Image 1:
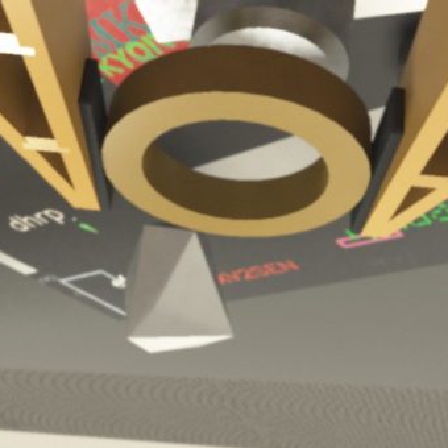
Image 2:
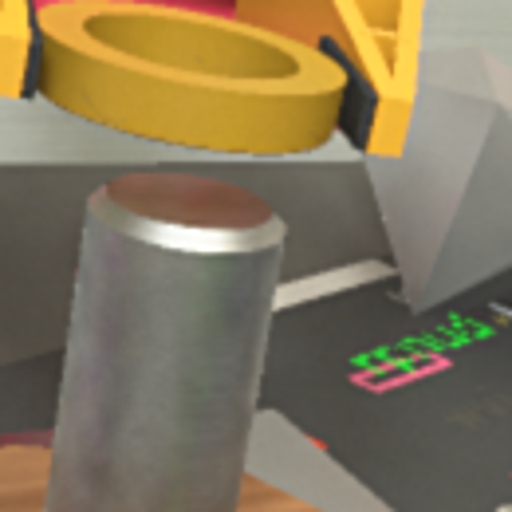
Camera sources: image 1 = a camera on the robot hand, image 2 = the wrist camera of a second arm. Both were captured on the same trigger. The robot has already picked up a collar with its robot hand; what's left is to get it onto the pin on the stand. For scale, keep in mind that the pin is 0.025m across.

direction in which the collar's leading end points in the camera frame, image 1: [0.10, -0.94, 0.34]
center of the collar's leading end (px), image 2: (180,103)

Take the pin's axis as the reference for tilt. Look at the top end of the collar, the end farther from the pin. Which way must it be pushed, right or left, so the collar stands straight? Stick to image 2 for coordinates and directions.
Left
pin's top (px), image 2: (189,200)
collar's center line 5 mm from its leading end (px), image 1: (235,161)
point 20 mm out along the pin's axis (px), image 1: (249,188)
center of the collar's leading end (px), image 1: (238,131)
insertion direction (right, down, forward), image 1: [0.15, -0.93, 0.33]
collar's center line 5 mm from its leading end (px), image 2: (188,64)
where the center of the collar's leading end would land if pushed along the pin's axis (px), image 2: (166,193)

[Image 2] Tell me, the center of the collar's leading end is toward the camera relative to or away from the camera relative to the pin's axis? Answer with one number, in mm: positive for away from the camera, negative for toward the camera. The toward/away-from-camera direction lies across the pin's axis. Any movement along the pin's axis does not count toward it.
1.3

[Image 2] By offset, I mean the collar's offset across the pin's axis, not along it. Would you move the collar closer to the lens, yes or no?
Yes
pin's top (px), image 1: (265,75)
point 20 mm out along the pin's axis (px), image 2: (214,45)

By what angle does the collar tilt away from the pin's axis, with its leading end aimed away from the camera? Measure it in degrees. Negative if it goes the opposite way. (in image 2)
-1

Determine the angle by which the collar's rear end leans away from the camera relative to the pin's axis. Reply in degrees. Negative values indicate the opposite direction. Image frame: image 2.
1
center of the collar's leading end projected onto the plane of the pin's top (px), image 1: (249,65)

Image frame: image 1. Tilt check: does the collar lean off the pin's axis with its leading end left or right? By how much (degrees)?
left, 3°
